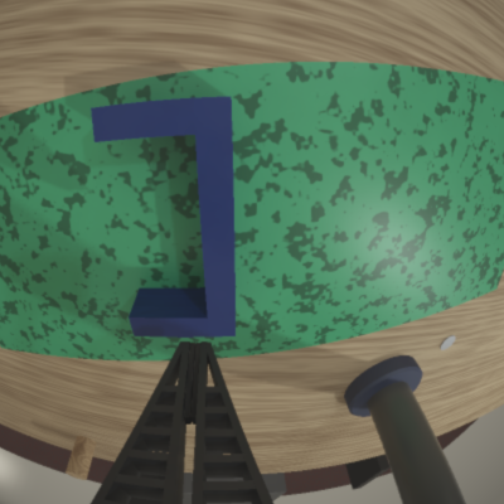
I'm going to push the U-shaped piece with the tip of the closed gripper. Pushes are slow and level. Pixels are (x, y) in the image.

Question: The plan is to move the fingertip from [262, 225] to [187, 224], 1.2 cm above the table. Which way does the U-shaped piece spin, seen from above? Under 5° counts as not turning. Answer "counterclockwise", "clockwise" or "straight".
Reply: straight
